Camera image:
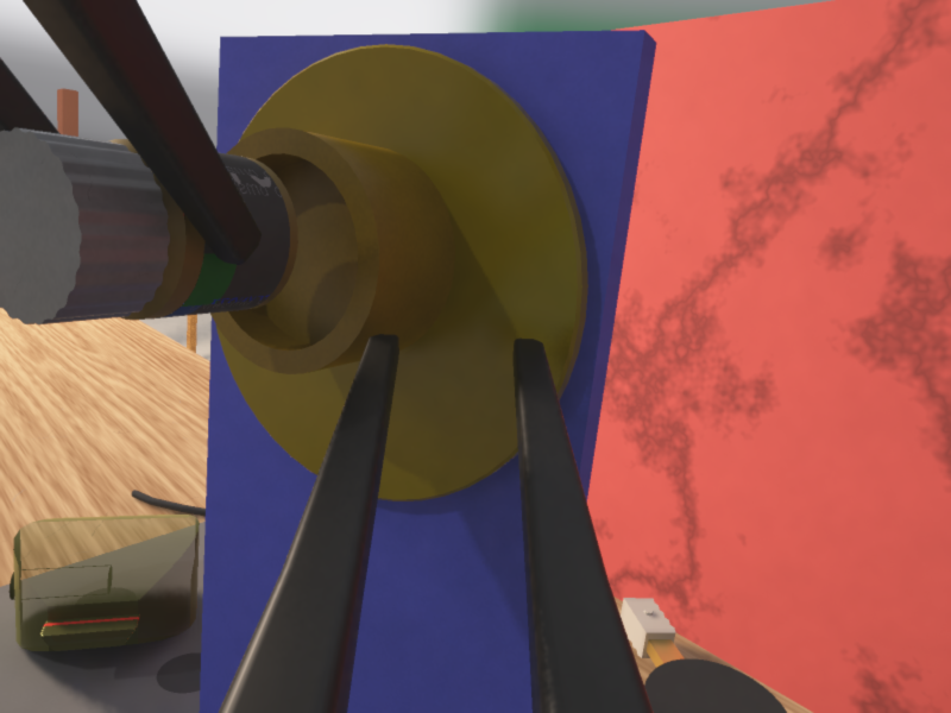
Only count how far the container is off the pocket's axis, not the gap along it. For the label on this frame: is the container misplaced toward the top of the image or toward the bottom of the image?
Top

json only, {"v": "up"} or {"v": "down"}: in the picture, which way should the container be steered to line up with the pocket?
{"v": "down"}
